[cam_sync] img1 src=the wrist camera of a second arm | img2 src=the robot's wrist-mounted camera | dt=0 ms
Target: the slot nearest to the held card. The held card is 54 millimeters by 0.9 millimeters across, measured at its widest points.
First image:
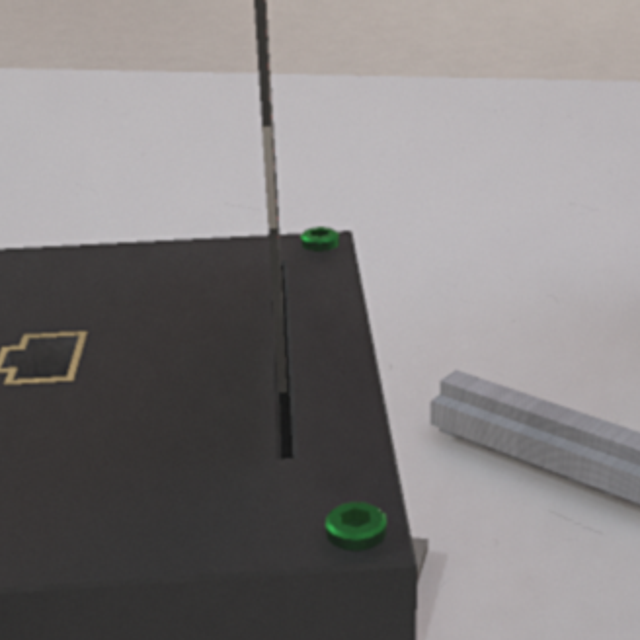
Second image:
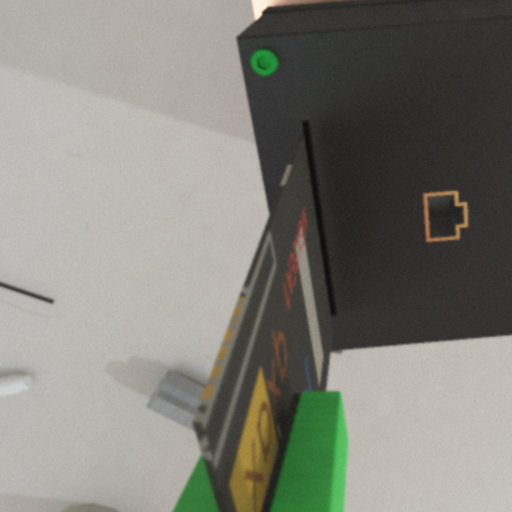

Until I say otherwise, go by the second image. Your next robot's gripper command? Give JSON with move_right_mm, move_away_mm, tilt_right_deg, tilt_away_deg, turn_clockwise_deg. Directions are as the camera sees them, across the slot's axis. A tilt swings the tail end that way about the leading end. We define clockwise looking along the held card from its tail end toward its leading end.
{"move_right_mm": 0.0, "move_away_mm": 0.0, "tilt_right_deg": 0, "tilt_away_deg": 0, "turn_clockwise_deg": 0}
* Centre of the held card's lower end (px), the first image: (278, 288)
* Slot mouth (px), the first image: (282, 343)
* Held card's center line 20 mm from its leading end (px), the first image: (269, 132)
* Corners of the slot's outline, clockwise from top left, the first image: (274, 265), (283, 264), (292, 451), (280, 451)
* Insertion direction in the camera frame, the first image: [0.03, 0.83, 0.56]
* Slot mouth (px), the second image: (319, 226)
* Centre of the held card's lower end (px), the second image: (317, 241)
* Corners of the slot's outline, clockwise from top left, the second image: (302, 126), (307, 126), (335, 313), (330, 313)
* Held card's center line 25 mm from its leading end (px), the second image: (306, 300)
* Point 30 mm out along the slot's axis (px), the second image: (308, 292)
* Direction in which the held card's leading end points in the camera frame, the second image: [-0.05, -0.43, 0.90]
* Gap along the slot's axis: 7.9 mm
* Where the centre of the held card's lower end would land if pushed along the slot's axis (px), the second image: (319, 226)
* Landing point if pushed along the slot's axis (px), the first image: (282, 343)

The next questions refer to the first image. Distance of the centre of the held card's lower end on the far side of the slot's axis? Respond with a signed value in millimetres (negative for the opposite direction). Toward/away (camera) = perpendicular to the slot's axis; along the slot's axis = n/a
0.0

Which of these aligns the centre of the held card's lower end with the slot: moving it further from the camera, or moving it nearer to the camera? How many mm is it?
0.0 mm
